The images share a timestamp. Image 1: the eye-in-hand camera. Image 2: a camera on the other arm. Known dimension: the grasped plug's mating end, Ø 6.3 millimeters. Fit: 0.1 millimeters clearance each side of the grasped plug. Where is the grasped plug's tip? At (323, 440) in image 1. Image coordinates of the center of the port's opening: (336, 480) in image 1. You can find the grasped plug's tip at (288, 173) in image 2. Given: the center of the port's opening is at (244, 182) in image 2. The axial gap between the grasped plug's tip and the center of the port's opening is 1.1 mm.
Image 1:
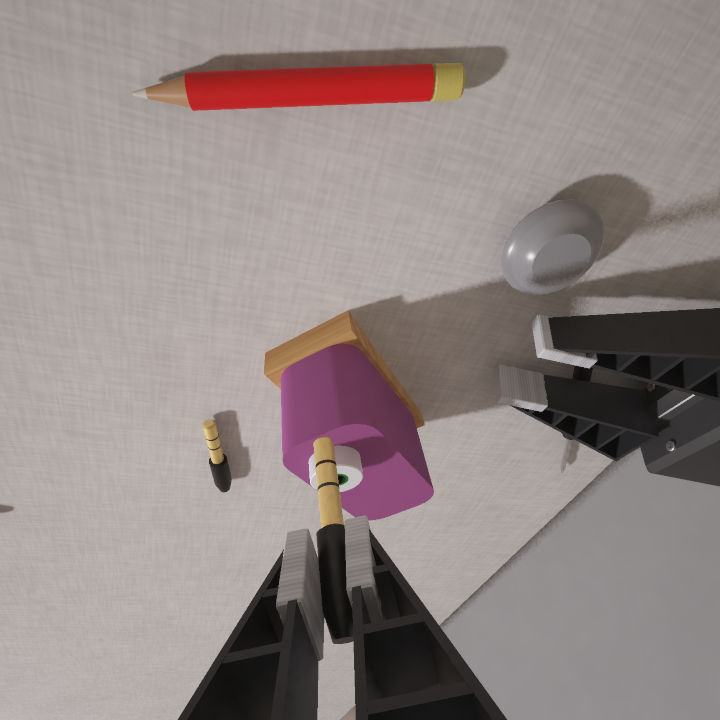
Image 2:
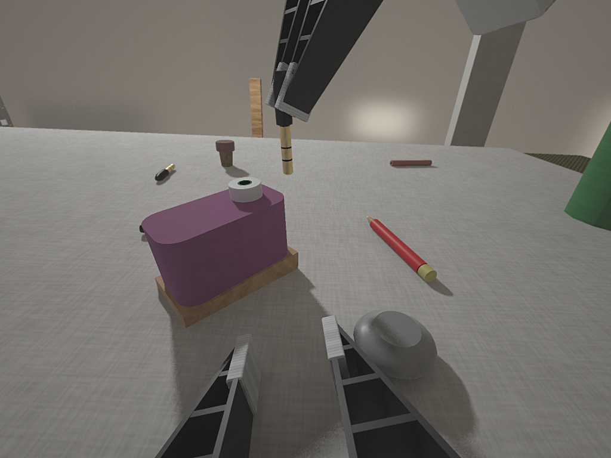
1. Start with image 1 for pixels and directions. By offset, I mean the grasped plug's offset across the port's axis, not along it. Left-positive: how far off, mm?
3.2 mm

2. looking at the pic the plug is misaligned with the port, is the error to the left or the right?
to the left

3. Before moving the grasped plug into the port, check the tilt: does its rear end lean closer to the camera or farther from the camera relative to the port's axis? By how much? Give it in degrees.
farther, 1°

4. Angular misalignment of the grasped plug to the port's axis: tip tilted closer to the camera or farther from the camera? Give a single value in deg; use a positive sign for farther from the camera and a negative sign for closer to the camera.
-1

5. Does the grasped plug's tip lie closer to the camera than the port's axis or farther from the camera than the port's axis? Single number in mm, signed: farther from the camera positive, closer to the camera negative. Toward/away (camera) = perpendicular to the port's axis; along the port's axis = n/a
-27.5

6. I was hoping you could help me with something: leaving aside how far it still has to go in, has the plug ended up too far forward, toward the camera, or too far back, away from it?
forward

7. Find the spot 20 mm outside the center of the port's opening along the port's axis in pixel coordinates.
(343, 532)

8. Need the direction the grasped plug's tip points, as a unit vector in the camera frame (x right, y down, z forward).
[-0.15, -0.72, 0.67]

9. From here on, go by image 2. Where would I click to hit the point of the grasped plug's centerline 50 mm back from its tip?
(281, 84)

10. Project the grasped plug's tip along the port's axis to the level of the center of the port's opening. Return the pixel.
(288, 175)

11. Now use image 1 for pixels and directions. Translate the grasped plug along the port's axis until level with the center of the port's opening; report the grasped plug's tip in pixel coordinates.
(322, 437)
